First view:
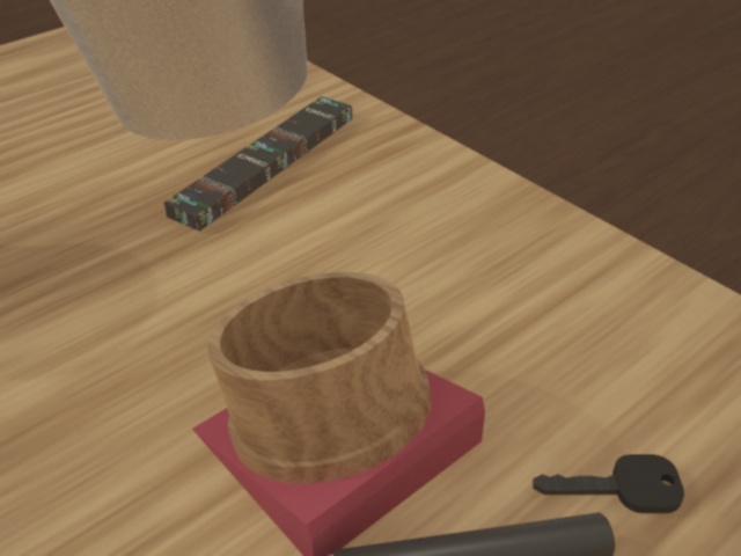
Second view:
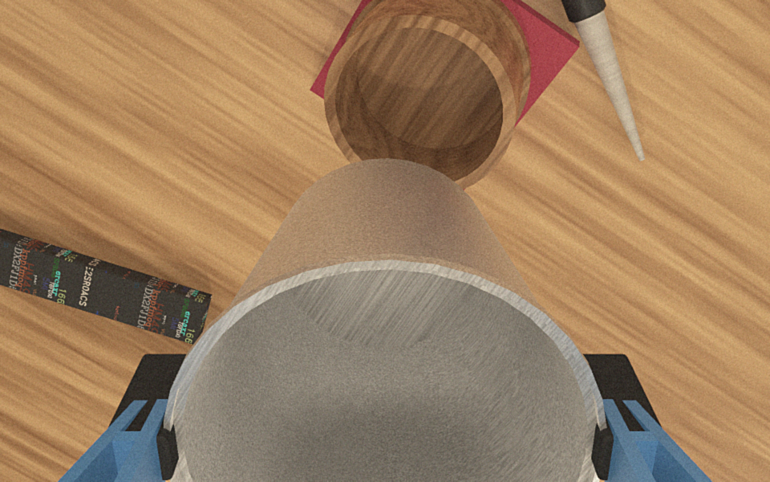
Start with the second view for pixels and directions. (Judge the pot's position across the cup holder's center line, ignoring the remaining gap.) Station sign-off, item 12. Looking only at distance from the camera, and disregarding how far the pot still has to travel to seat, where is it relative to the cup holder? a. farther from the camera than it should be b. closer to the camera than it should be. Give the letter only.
a
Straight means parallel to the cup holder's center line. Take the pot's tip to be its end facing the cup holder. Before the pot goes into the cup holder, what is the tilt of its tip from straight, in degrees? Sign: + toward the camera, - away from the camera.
-12°
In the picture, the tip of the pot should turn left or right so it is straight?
right
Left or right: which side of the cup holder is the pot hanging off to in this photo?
right
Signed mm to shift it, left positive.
7.5 mm
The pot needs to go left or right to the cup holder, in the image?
Left
